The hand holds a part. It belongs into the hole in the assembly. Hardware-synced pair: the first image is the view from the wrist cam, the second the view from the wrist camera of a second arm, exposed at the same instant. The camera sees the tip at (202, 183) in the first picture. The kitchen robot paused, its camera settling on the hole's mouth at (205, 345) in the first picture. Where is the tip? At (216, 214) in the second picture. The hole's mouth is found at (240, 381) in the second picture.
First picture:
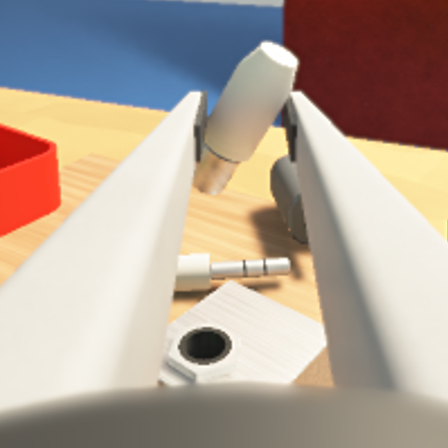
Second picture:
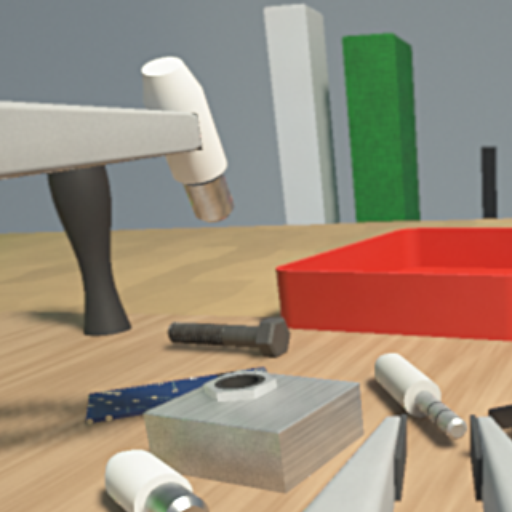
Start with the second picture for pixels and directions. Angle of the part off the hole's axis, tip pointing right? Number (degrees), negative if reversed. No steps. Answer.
11

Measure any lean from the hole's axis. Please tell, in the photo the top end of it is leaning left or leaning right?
left

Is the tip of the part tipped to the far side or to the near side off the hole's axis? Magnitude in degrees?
far side, 27°
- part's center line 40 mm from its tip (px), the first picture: (277, 57)
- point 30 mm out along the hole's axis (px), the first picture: (203, 248)
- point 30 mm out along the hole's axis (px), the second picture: (226, 280)
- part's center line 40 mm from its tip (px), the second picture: (163, 69)
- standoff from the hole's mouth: 48.5 mm
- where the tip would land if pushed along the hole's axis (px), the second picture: (239, 381)
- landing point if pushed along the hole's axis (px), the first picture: (205, 345)

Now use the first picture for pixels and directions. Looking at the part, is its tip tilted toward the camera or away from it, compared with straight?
away
